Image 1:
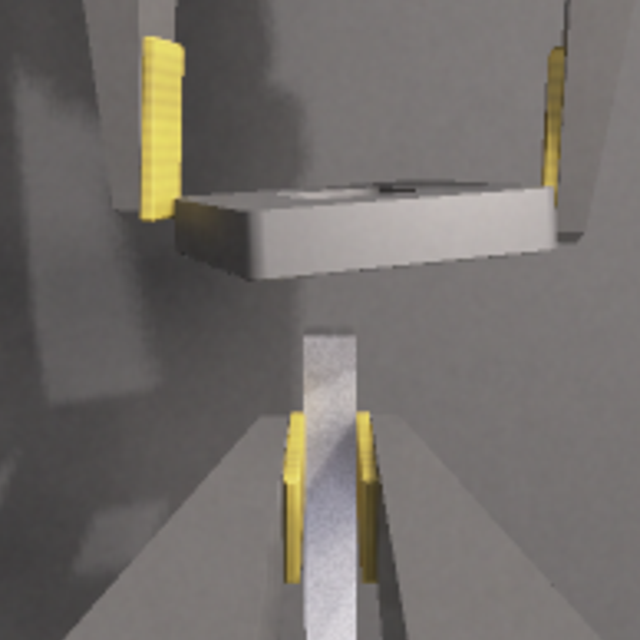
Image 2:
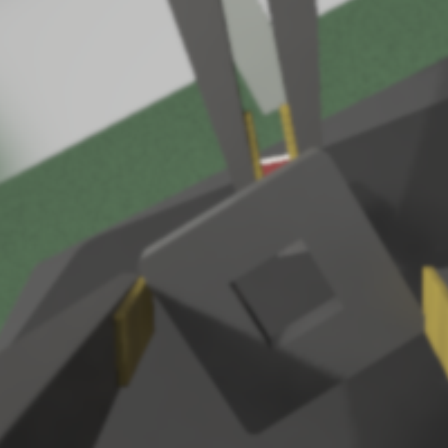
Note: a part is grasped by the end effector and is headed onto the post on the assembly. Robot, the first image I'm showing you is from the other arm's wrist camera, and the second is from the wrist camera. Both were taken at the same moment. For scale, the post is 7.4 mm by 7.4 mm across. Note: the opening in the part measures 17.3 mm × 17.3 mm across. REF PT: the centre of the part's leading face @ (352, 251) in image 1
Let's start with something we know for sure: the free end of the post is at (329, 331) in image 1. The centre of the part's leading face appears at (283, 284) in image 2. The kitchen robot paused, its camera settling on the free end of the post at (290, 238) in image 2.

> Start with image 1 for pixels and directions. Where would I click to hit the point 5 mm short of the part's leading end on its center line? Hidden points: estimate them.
(350, 218)
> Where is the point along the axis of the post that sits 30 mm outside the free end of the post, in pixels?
(328, 121)
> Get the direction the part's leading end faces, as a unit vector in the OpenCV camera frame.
[0.05, 0.99, 0.13]
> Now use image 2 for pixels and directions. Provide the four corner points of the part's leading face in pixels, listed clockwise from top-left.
(138, 253), (318, 142), (420, 313), (249, 419)
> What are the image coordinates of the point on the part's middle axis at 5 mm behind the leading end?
(285, 290)
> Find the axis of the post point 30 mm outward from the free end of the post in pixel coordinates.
(297, 275)
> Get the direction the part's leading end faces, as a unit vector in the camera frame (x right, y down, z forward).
[-0.10, -0.13, 0.99]
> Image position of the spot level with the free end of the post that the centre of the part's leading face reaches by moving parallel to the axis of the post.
(281, 270)
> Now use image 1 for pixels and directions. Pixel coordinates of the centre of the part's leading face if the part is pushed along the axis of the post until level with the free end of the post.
(352, 323)
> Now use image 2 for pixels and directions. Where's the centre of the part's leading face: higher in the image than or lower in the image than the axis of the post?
lower
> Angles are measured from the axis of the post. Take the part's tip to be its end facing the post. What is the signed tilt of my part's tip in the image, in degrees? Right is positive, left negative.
-2.7°
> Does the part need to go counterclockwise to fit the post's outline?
No
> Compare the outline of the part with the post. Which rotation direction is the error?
Counterclockwise
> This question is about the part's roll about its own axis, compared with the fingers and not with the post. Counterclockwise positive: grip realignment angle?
-30.4°
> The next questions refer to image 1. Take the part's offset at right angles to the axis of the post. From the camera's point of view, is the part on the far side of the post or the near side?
The far side
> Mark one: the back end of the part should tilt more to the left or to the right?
right
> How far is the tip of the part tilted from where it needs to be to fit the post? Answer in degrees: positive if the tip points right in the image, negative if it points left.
+2.8°
